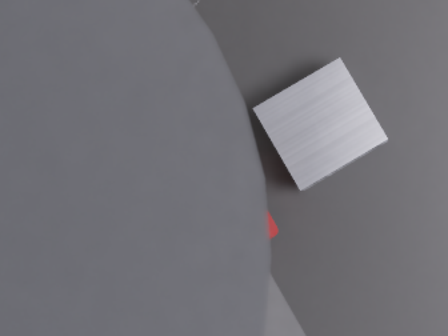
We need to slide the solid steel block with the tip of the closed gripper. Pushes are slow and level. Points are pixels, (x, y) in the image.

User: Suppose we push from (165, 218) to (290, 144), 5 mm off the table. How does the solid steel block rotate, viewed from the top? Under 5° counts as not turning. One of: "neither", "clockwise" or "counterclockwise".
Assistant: neither
